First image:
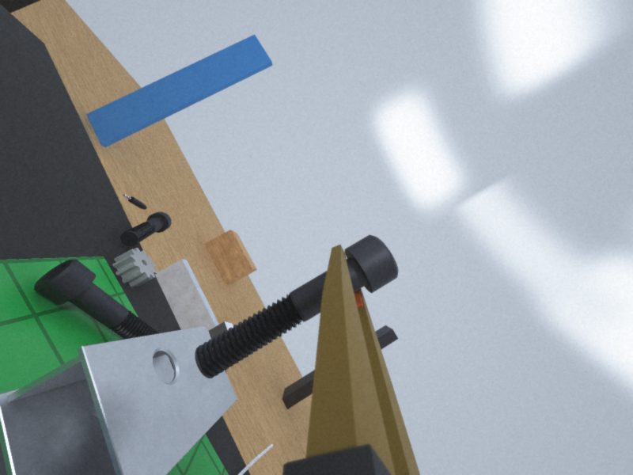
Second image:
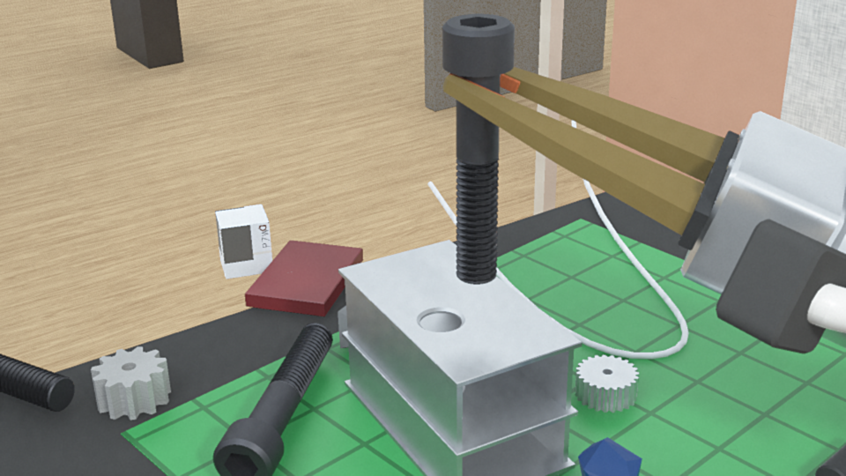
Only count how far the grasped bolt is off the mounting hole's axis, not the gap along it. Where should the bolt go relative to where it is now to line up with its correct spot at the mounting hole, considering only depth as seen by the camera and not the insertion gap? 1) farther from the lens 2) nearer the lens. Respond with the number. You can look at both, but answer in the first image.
1
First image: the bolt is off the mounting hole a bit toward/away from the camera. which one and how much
toward, 16 mm
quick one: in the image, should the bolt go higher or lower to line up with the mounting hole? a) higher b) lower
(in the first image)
a
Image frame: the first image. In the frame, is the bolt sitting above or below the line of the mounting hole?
Below
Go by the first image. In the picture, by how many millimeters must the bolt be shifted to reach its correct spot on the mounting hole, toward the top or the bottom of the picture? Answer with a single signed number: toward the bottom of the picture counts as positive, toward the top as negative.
-10 mm
